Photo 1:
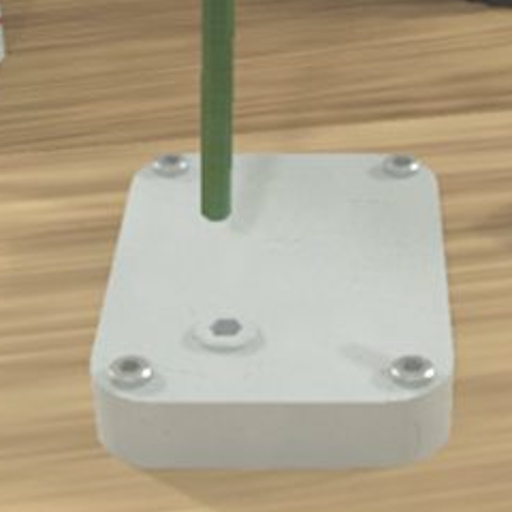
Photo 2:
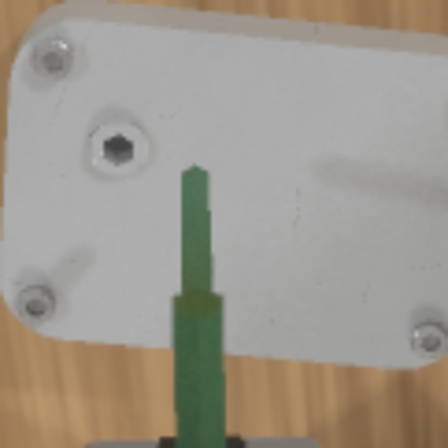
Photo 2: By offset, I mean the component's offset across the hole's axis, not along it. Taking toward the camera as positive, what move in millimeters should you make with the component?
-0.8 mm
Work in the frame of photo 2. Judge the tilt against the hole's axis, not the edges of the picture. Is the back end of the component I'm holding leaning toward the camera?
No.
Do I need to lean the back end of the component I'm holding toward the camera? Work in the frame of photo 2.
Yes.
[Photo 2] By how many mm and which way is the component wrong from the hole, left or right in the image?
10.0 mm right
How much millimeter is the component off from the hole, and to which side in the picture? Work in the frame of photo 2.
10.0 mm to the right
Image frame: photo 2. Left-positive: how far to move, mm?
10.0 mm
